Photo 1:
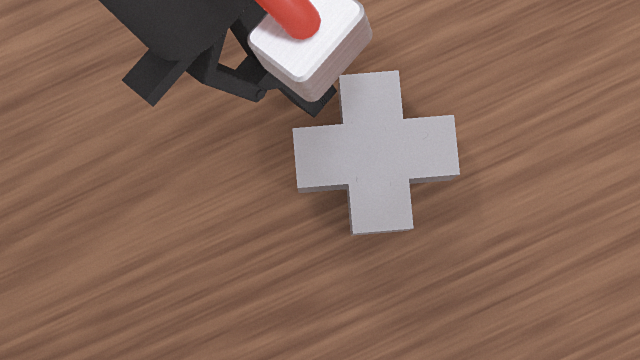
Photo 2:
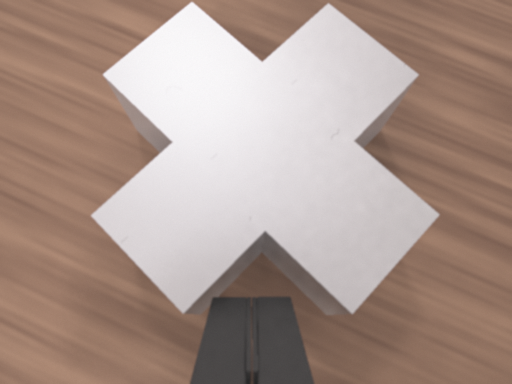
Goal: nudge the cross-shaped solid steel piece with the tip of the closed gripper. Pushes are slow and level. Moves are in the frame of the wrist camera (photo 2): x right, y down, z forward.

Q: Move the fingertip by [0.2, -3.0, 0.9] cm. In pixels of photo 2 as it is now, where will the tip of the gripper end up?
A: [261, 201]

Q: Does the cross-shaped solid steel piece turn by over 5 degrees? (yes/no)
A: no
